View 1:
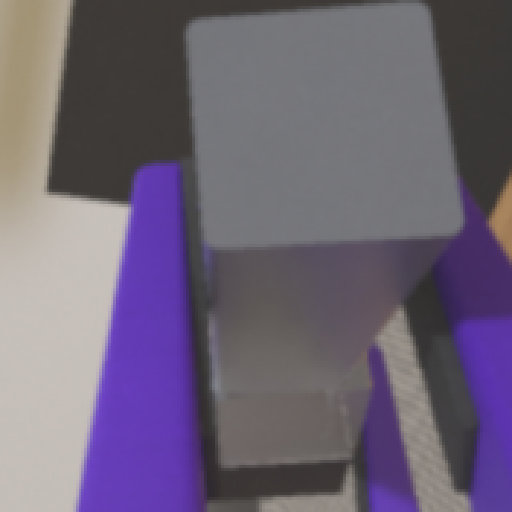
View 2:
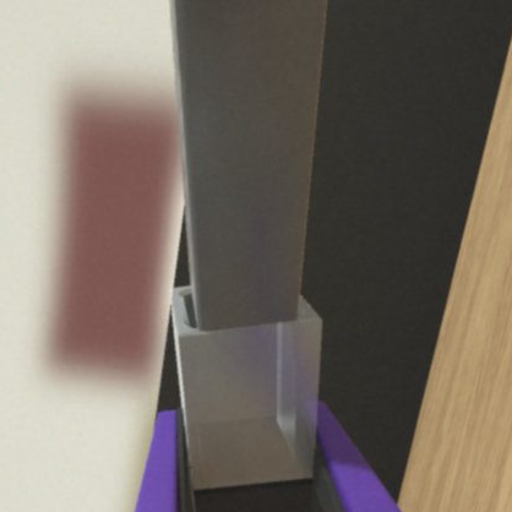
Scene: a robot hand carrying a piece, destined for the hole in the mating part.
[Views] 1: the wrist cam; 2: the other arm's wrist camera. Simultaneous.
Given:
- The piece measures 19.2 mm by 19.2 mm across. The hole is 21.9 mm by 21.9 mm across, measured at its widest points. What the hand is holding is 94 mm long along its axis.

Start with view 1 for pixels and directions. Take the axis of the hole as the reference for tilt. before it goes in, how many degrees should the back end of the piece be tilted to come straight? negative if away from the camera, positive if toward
-11°
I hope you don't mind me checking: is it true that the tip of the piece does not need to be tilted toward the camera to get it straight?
No
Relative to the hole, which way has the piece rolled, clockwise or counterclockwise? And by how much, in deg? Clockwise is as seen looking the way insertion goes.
2° clockwise
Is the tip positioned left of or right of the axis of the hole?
right
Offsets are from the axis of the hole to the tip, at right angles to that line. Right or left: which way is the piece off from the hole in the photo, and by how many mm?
Right, 0.8 mm
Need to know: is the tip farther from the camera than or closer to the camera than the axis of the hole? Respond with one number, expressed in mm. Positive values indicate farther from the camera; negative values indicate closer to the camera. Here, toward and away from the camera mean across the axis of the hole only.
-4.0
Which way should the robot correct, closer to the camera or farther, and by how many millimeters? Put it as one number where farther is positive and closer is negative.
+4.0 mm
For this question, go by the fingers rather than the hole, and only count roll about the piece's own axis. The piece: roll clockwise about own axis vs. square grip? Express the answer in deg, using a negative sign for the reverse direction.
0
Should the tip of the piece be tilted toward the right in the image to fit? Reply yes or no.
yes
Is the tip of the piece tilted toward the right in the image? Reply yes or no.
no
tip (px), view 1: x=272, y=328
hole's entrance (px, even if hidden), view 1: x=267, y=308
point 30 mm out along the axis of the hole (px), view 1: x=271, y=225
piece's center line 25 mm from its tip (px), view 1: x=279, y=296
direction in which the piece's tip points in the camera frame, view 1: [0.14, 0.35, 0.92]
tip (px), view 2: x=240, y=299
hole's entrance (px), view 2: x=236, y=301
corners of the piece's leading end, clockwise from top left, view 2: x=190, y=280, x=277, y=270, x=299, y=320, x=197, y=331
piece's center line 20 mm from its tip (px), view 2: x=240, y=204
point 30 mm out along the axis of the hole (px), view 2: x=231, y=149
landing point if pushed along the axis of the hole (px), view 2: x=240, y=308
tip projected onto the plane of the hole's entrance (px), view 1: x=271, y=333
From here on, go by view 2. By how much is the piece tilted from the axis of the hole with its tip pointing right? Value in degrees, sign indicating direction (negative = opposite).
-1
